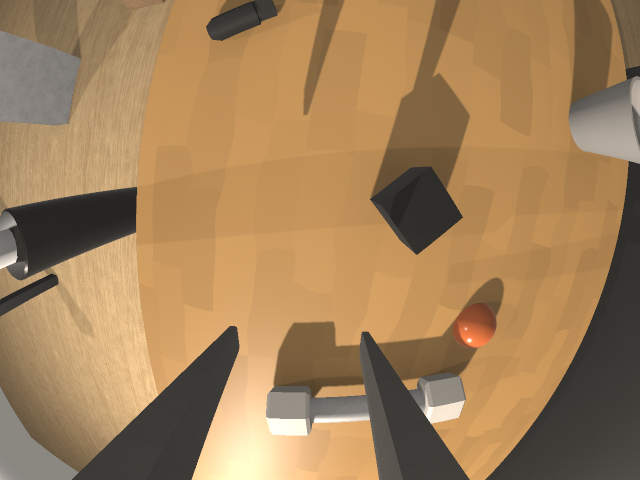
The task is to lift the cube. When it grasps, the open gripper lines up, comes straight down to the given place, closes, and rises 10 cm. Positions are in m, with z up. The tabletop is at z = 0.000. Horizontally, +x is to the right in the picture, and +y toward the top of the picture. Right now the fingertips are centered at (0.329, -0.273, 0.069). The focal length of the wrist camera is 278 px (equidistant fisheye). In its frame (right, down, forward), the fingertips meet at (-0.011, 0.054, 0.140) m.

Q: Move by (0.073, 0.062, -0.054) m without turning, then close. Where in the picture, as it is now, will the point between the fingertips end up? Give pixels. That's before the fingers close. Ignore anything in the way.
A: (412, 211)

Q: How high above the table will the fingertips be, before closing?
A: 0.014 m

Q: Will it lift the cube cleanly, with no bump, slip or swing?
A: Yes.

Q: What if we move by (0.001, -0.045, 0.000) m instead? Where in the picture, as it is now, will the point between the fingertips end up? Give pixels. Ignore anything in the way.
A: (303, 399)

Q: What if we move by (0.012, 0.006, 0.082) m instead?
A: (321, 476)

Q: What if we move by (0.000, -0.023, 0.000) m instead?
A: (299, 373)

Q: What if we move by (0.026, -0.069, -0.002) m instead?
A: (342, 419)

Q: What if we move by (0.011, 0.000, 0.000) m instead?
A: (319, 341)

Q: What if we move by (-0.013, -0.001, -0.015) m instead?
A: (279, 328)
